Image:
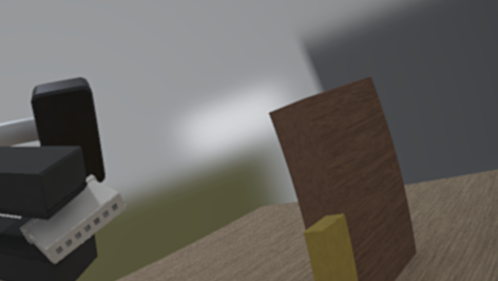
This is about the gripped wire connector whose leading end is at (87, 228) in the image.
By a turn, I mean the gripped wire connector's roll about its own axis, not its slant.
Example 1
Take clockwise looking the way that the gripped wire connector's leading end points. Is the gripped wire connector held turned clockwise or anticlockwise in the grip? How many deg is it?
19 deg clockwise

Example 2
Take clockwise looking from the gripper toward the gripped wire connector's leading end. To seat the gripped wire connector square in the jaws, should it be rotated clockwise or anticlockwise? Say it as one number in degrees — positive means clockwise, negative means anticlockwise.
-19

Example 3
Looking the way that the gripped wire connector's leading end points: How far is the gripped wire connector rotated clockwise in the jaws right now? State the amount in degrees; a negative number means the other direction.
19

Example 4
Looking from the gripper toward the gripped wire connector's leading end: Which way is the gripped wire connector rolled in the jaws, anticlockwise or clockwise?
Clockwise
